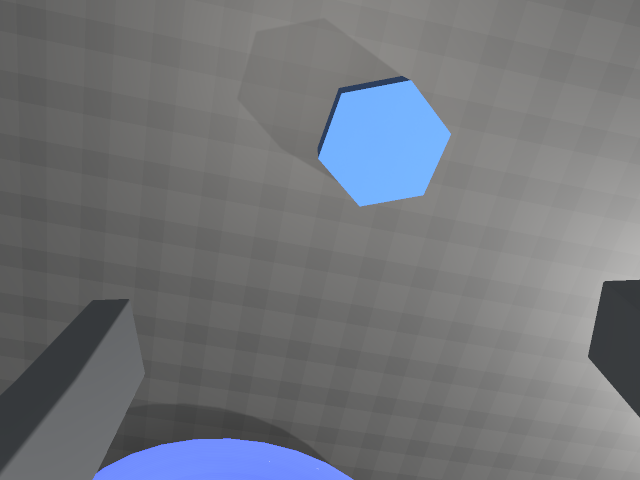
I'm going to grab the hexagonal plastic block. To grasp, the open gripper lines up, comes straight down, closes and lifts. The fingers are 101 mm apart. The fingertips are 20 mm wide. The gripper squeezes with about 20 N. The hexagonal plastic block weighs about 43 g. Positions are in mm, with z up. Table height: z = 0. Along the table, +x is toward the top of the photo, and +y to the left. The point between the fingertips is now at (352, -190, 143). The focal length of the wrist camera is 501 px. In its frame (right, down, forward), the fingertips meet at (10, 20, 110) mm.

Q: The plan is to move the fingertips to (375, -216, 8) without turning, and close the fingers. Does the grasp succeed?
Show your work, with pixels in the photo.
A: Open fingertips: (283, 126) and (507, 117)
Their height above the table: 8 mm
Way in: clear.
The fingers overlap it by 14 mm from their tips.
Width at the pads: 55 mm
Once gripped, the pads press on it about 10° from head-on.
Weight: about 43 g
Center of mass: (380, 141), 8 mm horizontally from the middle of where it's gripped
The pads can hold that.
Answer: Yes.

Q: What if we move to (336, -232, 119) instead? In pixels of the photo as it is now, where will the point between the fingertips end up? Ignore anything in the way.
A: (509, 331)

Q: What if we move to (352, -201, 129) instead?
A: (407, 298)

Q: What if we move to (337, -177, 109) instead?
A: (309, 309)

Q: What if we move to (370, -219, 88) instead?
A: (445, 183)
